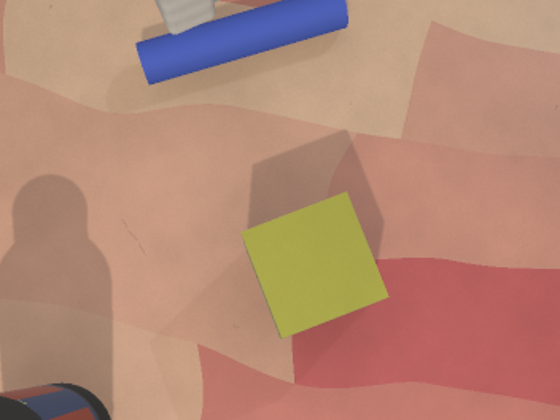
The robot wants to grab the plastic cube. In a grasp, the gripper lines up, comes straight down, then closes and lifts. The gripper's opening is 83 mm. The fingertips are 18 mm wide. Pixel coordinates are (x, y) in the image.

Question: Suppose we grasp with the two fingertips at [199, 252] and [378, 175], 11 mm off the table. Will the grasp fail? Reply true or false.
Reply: false
